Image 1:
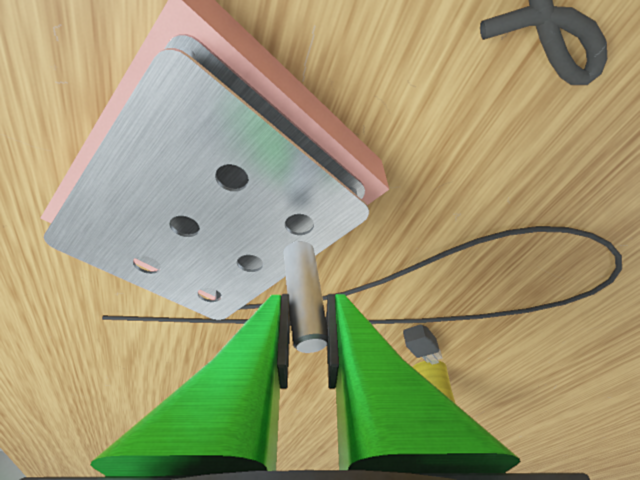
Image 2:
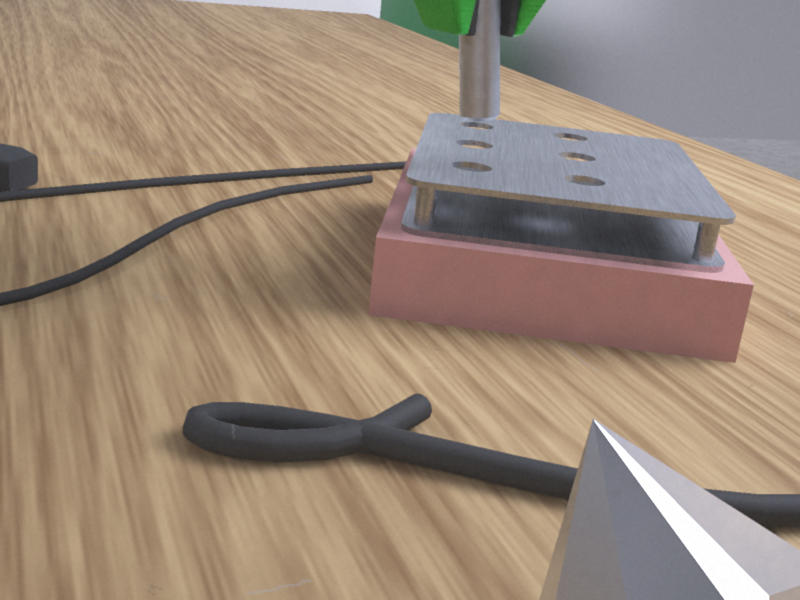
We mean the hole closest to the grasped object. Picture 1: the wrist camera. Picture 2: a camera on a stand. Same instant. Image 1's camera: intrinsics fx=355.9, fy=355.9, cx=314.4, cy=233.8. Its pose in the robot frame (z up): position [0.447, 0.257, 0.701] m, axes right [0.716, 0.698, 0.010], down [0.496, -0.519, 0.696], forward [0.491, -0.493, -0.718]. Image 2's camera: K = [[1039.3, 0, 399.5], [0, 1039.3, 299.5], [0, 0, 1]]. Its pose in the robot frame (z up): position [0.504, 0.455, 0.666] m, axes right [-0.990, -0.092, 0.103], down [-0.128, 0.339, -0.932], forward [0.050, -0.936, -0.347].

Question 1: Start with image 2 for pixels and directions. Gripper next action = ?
Tilt the grasped object's back end 8° to the right and 2° further from the camera, pivoting on its tip. Move the grasped object 0.6 mm further from the camera. Then push it straight in.
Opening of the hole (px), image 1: [299, 224]
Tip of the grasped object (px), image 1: [298, 249]
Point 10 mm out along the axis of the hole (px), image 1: [298, 244]
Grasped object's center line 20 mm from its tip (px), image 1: [305, 301]
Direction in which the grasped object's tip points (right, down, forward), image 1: [-0.13, -0.73, 0.67]
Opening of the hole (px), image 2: [471, 166]
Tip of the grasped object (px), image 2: [479, 118]
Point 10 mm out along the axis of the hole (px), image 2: [476, 128]
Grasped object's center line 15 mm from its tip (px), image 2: [479, 57]
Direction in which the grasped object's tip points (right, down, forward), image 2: [0.03, 0.93, 0.38]
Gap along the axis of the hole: 12.7 mm
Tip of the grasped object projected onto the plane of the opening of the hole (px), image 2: [473, 167]
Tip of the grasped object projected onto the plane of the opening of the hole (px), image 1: [299, 223]
